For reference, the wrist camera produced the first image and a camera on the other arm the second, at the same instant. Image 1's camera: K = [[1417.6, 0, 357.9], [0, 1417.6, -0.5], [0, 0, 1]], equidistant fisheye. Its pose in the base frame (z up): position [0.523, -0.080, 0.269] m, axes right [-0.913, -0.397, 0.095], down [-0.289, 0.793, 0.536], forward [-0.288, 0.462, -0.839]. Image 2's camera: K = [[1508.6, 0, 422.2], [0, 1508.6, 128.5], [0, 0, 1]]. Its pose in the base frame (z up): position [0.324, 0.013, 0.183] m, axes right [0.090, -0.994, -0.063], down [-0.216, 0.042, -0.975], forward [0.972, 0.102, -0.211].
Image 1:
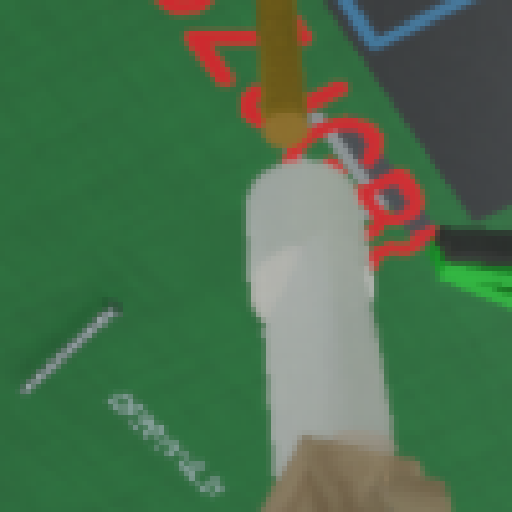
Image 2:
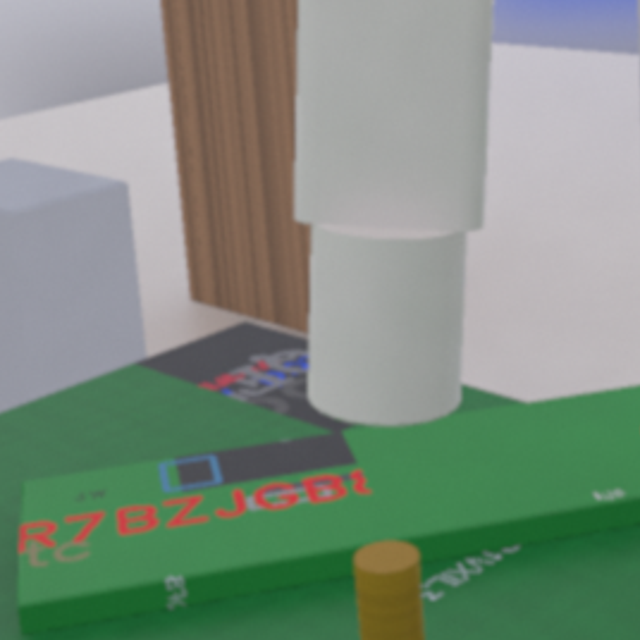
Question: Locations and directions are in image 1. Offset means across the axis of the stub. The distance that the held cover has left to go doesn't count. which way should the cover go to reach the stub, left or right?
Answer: left
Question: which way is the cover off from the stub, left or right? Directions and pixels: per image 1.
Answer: right
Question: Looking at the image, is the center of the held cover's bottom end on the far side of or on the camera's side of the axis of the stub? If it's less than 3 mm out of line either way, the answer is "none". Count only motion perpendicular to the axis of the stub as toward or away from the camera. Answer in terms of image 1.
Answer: none
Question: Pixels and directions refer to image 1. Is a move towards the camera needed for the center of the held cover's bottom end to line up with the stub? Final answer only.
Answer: no
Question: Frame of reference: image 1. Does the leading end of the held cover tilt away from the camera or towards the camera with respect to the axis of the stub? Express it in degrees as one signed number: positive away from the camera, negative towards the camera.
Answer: 5.7
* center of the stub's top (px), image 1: (286, 130)
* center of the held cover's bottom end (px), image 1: (302, 206)
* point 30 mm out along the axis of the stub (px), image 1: (299, 271)
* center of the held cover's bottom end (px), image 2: (384, 398)
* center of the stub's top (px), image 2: (386, 556)
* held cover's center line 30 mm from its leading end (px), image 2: (393, 108)
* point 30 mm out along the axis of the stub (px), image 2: (366, 283)
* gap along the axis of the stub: 18.0 mm
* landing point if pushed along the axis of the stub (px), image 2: (396, 560)
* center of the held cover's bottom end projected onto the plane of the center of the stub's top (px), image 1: (294, 125)
